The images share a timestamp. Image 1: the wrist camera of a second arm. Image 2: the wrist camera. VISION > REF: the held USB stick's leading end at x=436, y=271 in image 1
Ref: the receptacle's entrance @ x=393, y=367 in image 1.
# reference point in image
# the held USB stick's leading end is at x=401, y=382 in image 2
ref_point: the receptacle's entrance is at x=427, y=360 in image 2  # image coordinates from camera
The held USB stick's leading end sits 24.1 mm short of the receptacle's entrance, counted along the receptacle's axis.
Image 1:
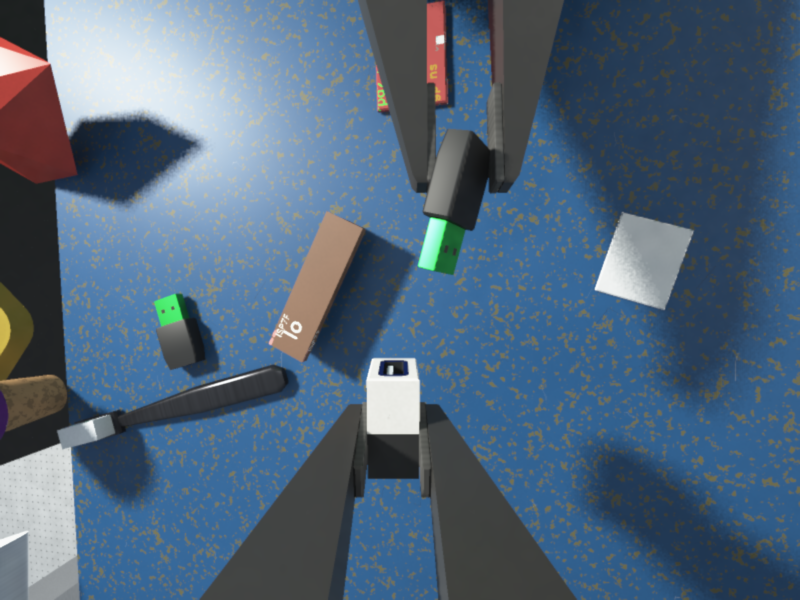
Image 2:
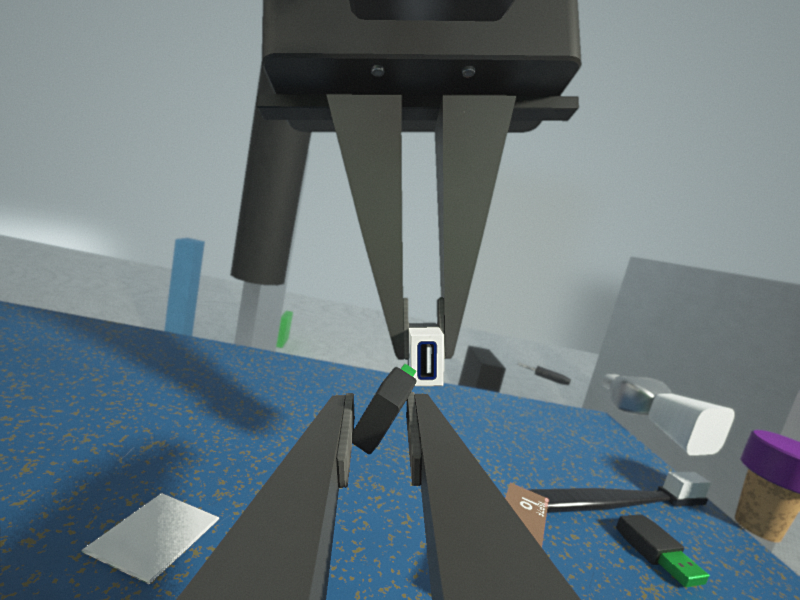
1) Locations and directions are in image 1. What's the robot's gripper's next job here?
Swing the held USB stick's tail end 14 degrees left, pivoting on its tip. Twist it 30 degrees counterclockwise, as seen from its tail end. Move the held USB stick 10.5 mm left. Then push it straight in.

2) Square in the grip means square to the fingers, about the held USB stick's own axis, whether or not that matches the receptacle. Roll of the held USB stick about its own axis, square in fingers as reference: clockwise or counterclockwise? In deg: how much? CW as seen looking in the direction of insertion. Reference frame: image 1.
30 degrees clockwise
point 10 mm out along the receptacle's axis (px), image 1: x=393, y=328
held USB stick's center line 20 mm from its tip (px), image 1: x=457, y=190
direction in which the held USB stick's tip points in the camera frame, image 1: [-0.25, 0.96, 0.11]
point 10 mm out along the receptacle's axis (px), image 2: x=430, y=368
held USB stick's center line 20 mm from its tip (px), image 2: x=385, y=406
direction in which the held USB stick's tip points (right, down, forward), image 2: [0.21, -0.13, 0.97]
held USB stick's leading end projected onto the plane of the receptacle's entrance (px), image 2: x=398, y=361
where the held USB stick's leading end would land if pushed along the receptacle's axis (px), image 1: x=435, y=367
